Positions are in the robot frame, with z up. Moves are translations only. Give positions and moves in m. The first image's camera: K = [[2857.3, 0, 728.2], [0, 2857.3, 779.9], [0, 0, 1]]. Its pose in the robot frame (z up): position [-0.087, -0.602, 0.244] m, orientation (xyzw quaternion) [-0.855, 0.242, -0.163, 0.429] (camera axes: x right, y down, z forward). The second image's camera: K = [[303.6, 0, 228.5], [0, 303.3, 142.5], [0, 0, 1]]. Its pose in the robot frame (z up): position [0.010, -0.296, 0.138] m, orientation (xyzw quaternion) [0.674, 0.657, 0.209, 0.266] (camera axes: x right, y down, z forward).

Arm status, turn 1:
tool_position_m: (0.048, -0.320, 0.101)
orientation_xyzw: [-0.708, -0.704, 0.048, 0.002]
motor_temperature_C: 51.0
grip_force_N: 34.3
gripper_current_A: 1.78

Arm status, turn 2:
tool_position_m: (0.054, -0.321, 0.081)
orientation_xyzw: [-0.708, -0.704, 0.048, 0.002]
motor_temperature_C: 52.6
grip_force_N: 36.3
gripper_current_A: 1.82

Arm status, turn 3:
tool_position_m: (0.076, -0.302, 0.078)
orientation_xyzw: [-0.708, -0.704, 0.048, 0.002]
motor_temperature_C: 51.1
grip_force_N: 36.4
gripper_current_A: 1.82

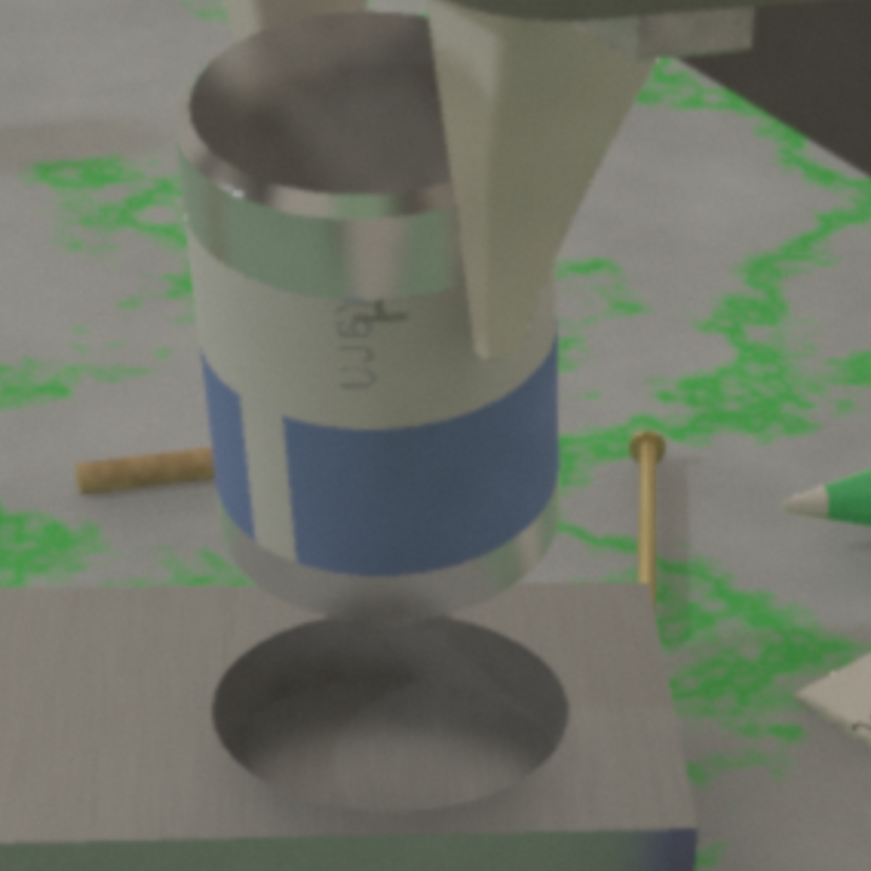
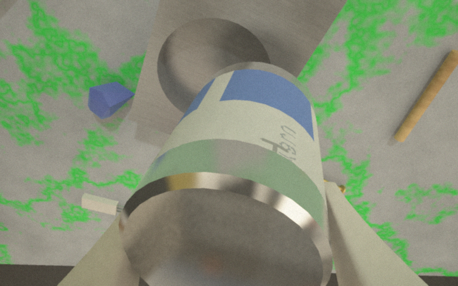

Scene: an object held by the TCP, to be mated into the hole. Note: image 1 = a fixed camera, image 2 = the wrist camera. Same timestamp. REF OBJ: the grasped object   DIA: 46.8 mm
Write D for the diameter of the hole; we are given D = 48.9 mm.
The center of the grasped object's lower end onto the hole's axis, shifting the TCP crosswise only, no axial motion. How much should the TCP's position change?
(-0.009, -0.017, 0.000)
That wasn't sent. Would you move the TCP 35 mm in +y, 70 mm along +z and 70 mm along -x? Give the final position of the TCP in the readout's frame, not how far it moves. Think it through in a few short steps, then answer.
Now at (0.076, -0.302, 0.078)
Move by (-0.070, 0.035, 0.070)
x: 0.076 - 0.070 = 0.006
y: -0.302 + 0.035 = -0.267
z: 0.078 + 0.070 = 0.148
So: (0.006, -0.267, 0.148)
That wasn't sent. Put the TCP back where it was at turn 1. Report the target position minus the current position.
(-0.028, -0.018, 0.023)
